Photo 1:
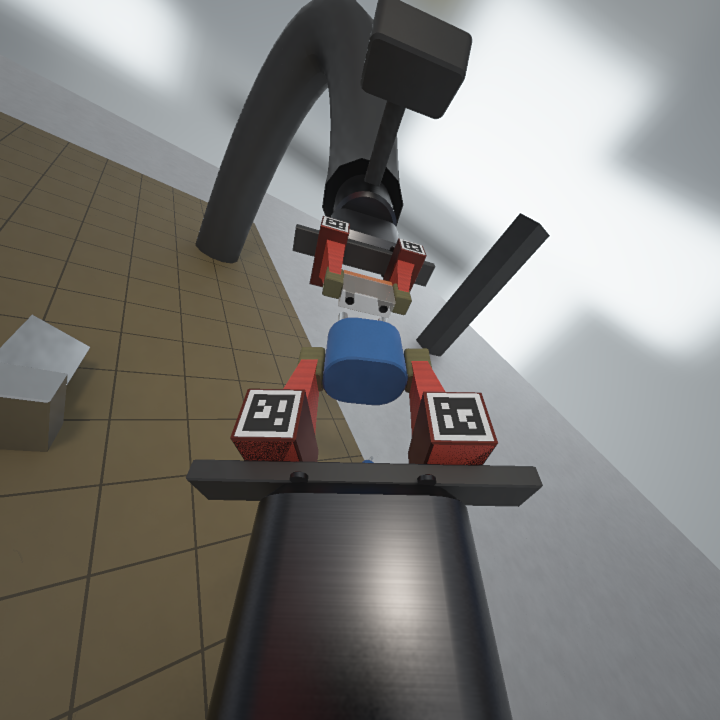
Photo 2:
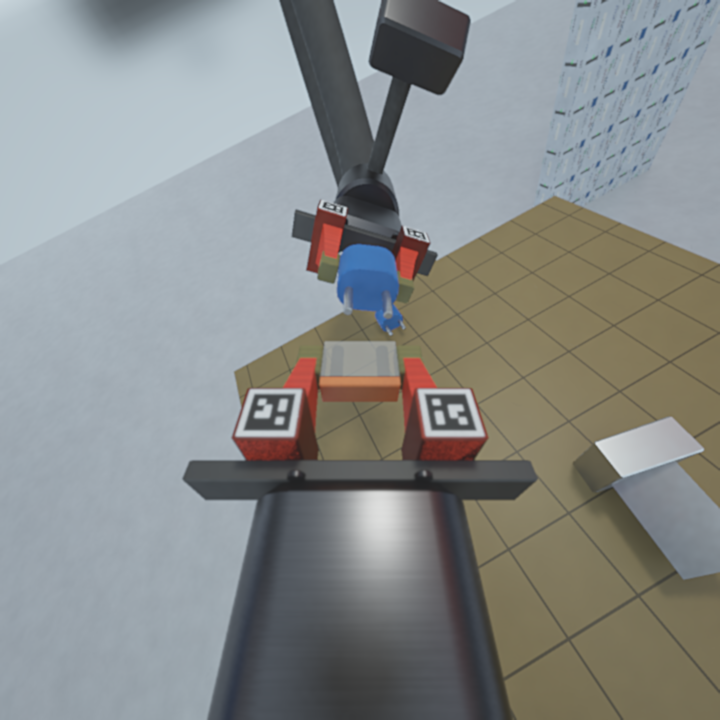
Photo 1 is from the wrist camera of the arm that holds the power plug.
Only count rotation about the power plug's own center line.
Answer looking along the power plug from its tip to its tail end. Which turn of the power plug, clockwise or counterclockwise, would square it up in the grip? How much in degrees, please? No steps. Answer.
Clockwise, 9°
